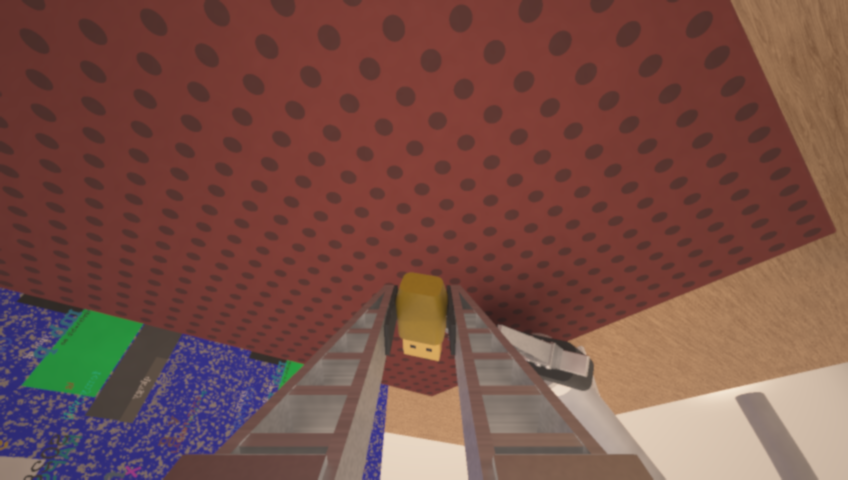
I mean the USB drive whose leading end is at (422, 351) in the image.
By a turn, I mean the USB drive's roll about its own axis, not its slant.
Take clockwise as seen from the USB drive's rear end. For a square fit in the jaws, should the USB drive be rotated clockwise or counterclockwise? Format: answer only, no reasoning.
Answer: Counterclockwise
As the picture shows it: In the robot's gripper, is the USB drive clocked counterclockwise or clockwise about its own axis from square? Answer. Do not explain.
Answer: Clockwise
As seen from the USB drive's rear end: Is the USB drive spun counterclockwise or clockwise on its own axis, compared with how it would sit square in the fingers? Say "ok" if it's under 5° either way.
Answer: Clockwise
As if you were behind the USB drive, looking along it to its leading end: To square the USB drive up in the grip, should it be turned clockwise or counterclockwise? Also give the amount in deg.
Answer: Counterclockwise, 13°
